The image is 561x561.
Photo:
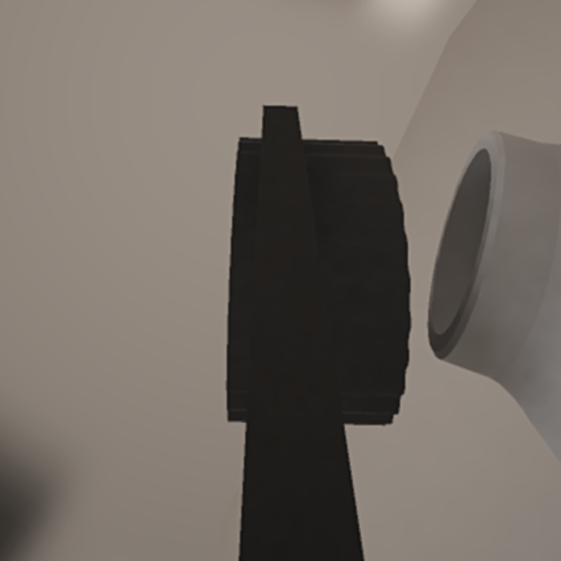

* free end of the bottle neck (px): [459, 238]
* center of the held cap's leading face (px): [373, 272]
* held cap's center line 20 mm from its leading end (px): [286, 269]
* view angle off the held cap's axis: 78 degrees
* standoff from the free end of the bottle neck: 16.6 mm
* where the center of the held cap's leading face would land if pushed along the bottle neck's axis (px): [447, 297]
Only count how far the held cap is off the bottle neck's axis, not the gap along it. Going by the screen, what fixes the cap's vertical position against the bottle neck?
Bring it higher
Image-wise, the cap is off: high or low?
Low
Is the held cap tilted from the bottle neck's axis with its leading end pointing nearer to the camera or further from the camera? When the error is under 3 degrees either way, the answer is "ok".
further
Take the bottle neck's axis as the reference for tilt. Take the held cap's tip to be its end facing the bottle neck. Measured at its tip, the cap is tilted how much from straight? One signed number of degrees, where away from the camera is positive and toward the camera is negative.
+10°
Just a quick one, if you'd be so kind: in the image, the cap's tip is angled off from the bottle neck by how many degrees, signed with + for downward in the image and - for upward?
-16°
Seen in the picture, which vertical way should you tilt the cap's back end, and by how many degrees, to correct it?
Up, 16°
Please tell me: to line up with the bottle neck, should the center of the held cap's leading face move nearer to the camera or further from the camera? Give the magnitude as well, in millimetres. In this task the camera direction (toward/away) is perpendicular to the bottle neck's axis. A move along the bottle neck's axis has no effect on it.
2.7 mm further
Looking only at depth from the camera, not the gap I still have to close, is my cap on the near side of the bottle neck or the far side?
It's on the near side.
